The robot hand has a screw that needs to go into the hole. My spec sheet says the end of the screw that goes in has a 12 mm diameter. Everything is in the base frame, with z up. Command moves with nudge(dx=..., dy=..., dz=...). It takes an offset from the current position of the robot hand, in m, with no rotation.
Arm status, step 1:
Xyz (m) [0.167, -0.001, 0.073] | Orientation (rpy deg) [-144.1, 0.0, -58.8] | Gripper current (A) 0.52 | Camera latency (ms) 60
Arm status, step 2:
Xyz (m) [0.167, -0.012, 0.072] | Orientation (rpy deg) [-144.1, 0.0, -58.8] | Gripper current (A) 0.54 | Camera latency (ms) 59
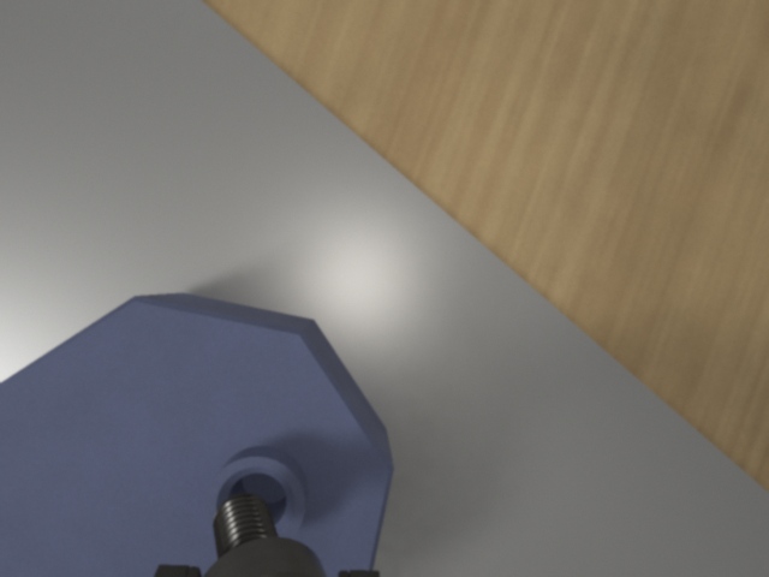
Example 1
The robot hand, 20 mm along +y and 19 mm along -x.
nudge(dx=-0.019, dy=0.020, dz=0.000)
